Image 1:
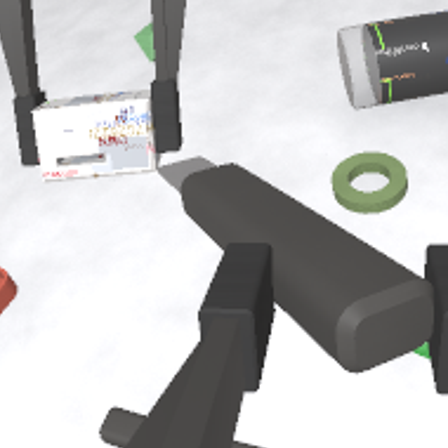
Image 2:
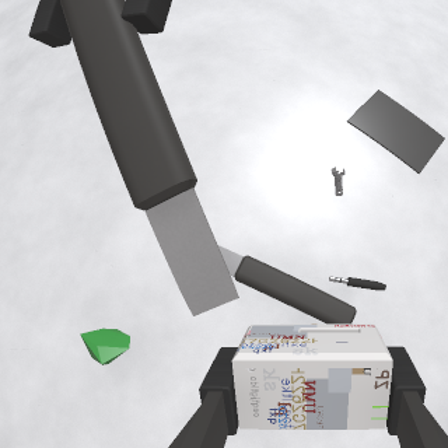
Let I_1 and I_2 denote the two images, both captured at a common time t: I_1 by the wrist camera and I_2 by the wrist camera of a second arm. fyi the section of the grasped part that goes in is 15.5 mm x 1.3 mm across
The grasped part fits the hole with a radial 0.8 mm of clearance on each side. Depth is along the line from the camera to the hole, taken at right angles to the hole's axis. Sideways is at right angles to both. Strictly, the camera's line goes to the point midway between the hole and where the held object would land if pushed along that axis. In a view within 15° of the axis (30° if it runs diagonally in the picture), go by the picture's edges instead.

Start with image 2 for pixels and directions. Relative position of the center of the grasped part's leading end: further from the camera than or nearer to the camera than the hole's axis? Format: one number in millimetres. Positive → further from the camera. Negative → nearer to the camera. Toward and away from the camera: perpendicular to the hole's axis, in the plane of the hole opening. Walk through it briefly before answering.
Image 2: tip at (215, 307), hole at (329, 329)
Image 1: tip at (177, 162), hole at (80, 160)
Let g be the gap along the axis, d the offset away from image 2's camera, and s the offset to the right in image 2
s ≈ -32.9 mm
In image 2 it looks 6.6 mm out along the axis: 0.94 g + 0.33 d + 0.05 s = 6.6
In image 1 it looks 25.2 mm across the axis (right is positive): 0.77 d - 0.63 s = 25.2
Solving: g = 6.7 mm, d = 5.8 mm
Final answer: 5.8
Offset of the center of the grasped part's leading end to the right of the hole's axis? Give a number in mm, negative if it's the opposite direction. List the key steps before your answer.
Tip at (215, 307), hole at (329, 329)
Gap along the axis ≈ 6.9 mm
Pushed straight in, it lands at (218, 329)
Its miss has a component of 112.1 px to the left
Scale that way ≈ 3.41 px/mm
Offset = 112.1 / 3.41 = 32.9 mm
Final answer: -32.9
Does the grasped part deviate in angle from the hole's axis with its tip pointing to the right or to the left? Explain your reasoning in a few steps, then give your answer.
Tip at (215, 307)
50 mm back along its center line: (150, 153)
If it were straight, that would be at (205, 136)
The difference has a component of 57.1 px to the left
At about 3.48 px/mm, that's 57.1 / 3.48 = 16.4 mm
Its rear end leans asin(16.4 / 50) = 19° that way, so its tip points to the right
Final answer: Right
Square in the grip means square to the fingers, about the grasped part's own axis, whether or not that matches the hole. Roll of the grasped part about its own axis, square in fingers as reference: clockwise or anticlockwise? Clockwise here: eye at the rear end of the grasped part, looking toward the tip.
Anticlockwise
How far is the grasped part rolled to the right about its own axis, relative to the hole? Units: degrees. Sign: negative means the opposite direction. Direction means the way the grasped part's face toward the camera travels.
5
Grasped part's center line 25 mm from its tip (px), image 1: (201, 181)
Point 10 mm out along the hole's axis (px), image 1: (74, 169)
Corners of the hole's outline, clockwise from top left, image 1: (56, 159), (104, 154), (105, 162), (57, 167)
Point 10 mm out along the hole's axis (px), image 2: (329, 296)
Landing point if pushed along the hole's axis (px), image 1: (179, 157)
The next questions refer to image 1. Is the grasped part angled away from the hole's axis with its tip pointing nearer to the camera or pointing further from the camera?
Further
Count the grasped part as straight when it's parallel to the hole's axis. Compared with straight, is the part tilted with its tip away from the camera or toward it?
It's tilted with its tip away from the camera.
